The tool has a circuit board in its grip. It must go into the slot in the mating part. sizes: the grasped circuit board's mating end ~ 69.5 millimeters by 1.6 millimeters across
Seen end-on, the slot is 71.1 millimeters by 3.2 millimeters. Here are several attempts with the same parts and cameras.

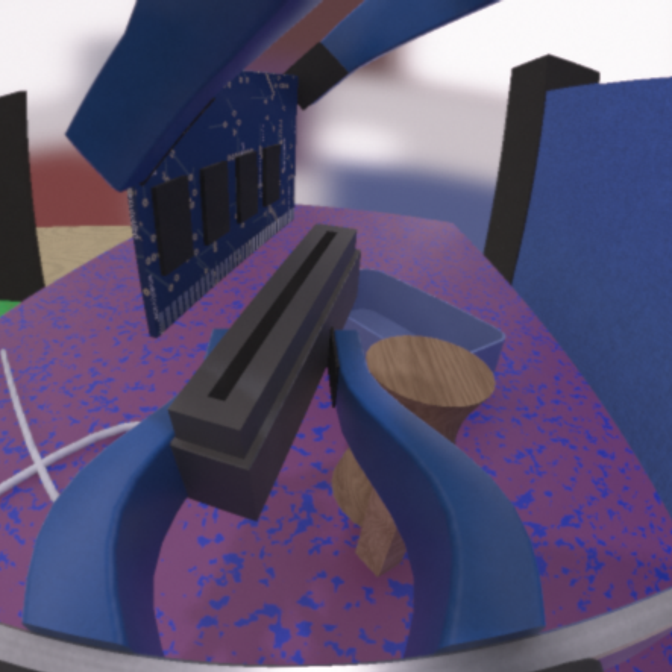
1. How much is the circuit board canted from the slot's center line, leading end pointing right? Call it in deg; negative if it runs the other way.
-1

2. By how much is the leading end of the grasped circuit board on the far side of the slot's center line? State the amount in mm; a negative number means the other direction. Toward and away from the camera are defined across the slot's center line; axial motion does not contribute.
8
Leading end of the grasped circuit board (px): (241, 260)
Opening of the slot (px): (291, 289)

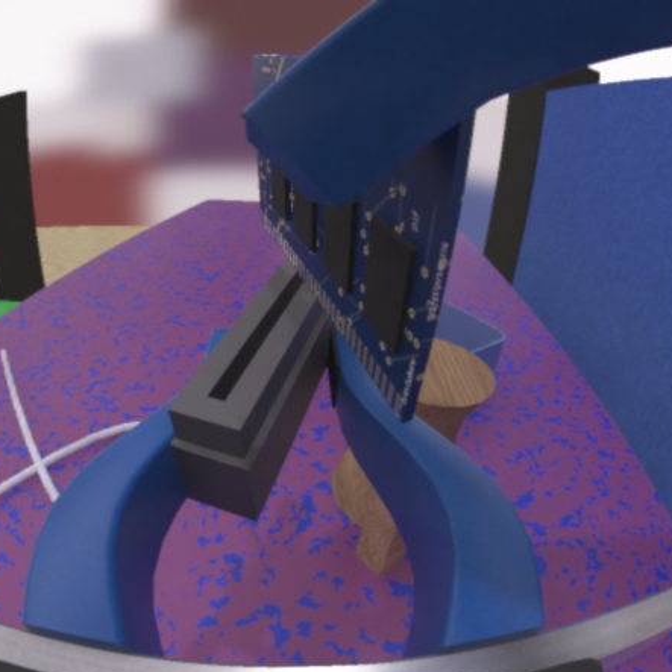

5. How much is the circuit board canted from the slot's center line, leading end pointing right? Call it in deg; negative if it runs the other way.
1

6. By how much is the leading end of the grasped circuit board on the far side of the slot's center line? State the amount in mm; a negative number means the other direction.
-10
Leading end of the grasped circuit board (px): (314, 289)
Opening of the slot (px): (291, 289)

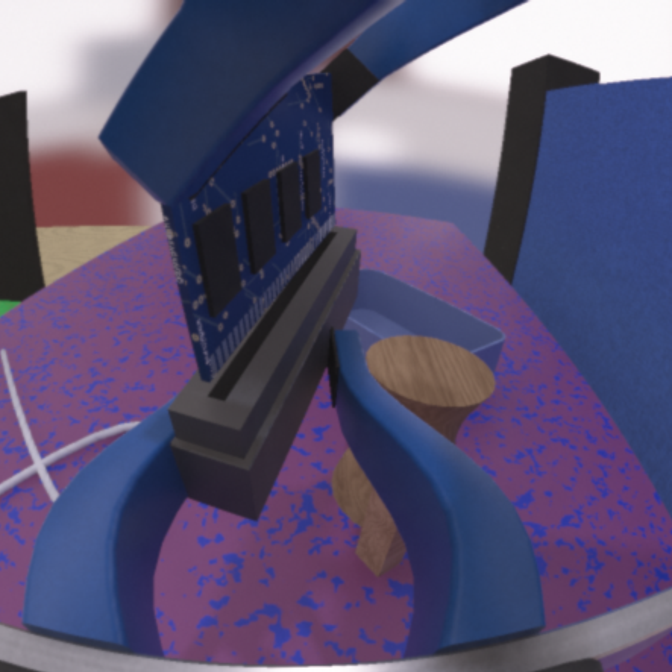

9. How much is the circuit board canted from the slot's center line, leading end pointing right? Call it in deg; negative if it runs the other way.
3

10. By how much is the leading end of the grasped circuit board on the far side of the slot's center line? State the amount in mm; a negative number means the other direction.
0
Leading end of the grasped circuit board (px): (287, 279)
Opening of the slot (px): (291, 289)

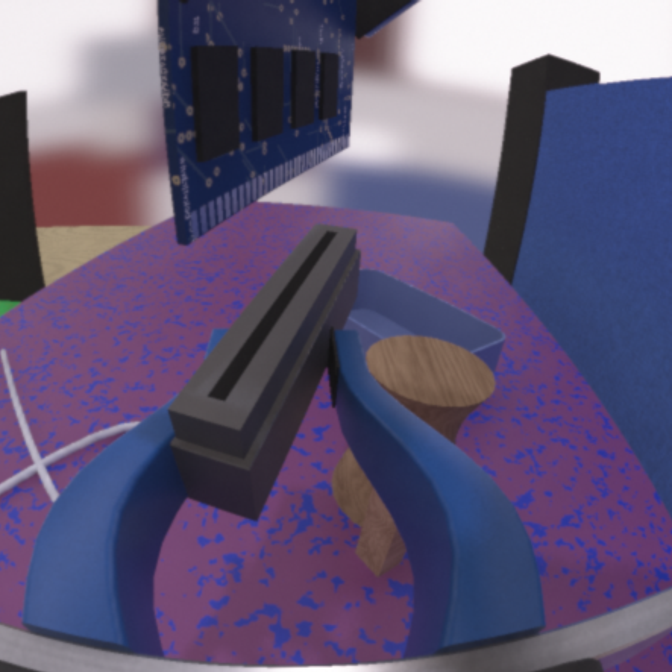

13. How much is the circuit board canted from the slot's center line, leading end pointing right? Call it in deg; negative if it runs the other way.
-1

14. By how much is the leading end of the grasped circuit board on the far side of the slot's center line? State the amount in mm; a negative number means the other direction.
0
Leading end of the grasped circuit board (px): (292, 176)
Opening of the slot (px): (291, 289)

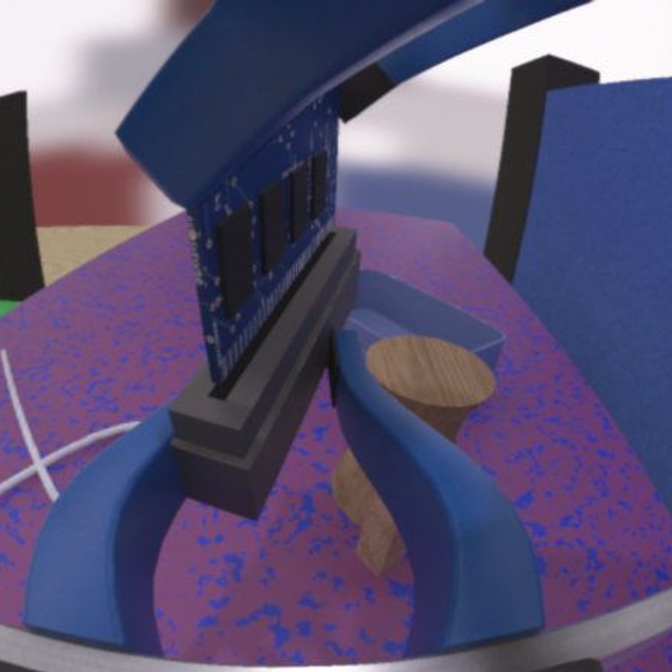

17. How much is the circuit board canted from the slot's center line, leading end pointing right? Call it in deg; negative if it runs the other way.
0

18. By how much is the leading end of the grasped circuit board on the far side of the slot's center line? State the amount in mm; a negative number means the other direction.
0
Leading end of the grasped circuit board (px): (290, 280)
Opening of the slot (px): (291, 289)

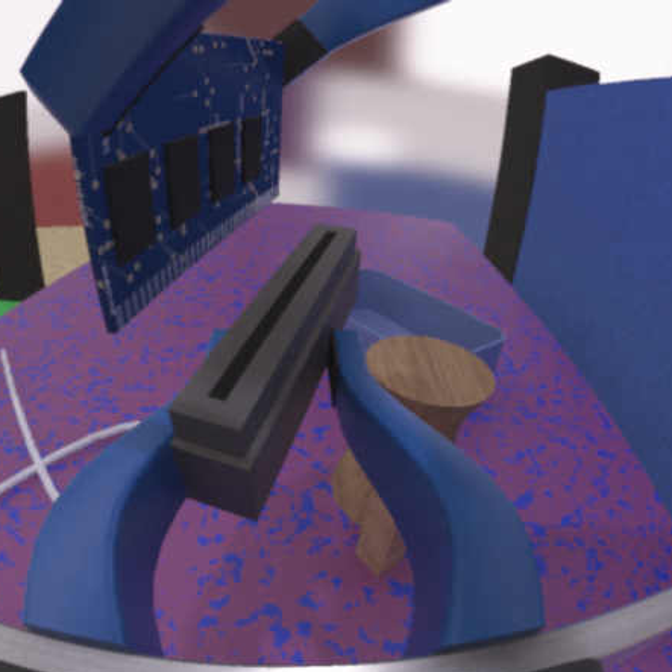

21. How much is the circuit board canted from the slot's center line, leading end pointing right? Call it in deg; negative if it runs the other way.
-2

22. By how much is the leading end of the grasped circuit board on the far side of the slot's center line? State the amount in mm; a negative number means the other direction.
3
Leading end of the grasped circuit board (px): (216, 242)
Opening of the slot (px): (291, 289)

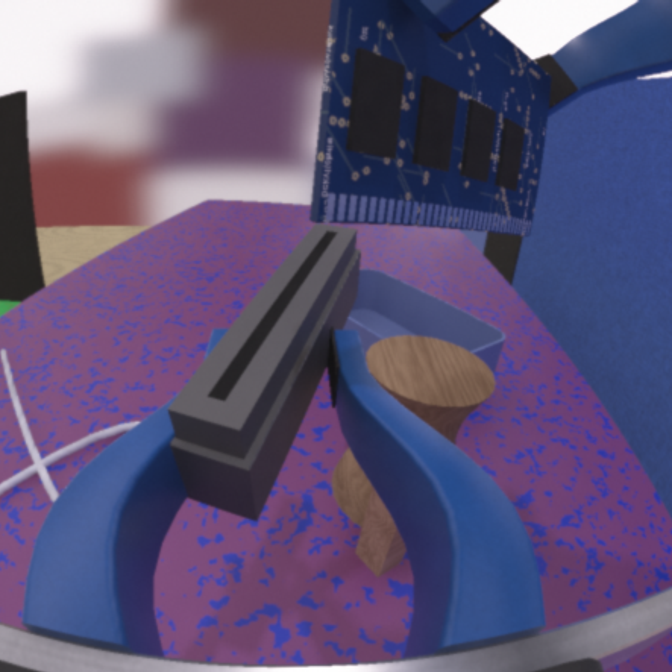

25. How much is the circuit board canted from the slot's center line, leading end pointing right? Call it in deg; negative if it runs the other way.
-2

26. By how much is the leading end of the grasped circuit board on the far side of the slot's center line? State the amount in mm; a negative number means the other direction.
-2
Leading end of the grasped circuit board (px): (456, 228)
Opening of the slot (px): (291, 289)

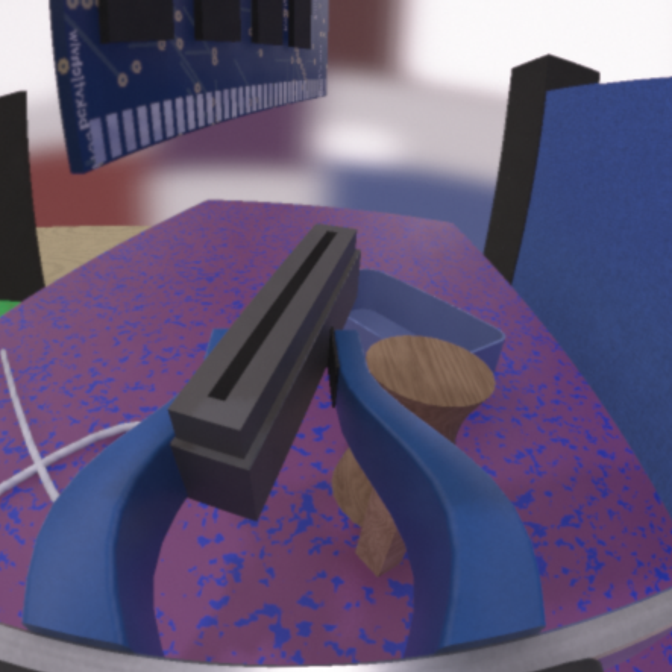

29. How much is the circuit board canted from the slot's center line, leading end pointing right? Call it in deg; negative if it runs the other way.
0

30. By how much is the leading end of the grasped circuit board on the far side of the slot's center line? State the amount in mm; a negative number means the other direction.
-17
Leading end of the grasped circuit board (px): (257, 111)
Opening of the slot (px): (291, 289)
